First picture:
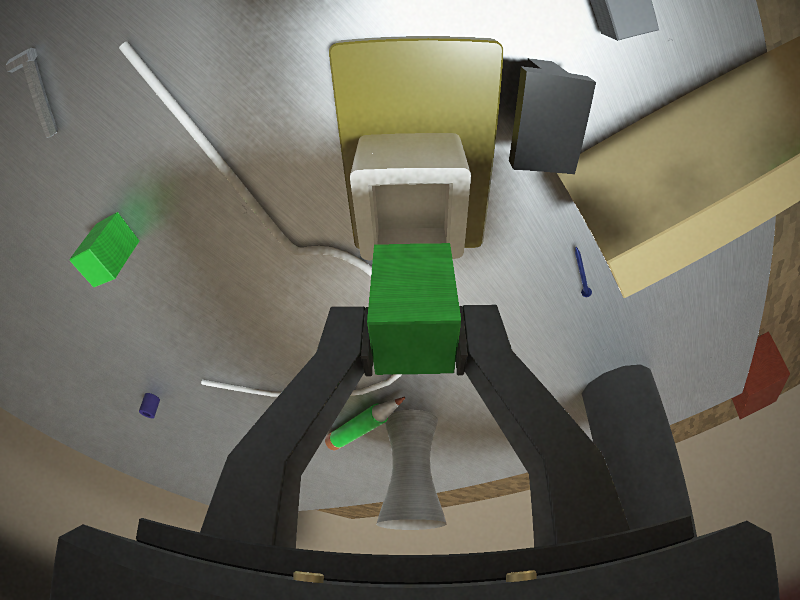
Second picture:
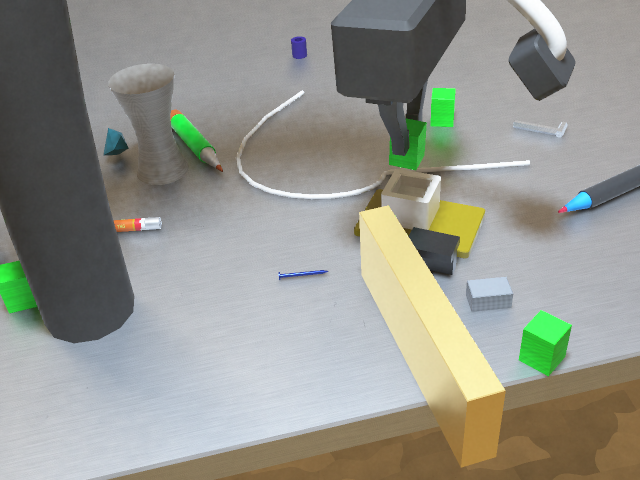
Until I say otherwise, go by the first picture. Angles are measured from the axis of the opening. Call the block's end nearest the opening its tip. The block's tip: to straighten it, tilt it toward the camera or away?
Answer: Toward, by 2.2°.

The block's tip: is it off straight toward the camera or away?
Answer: Away, by 2.2°.

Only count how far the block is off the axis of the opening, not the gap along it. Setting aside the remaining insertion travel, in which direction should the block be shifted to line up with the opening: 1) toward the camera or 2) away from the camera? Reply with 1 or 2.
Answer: 1

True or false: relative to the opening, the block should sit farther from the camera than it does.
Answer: False
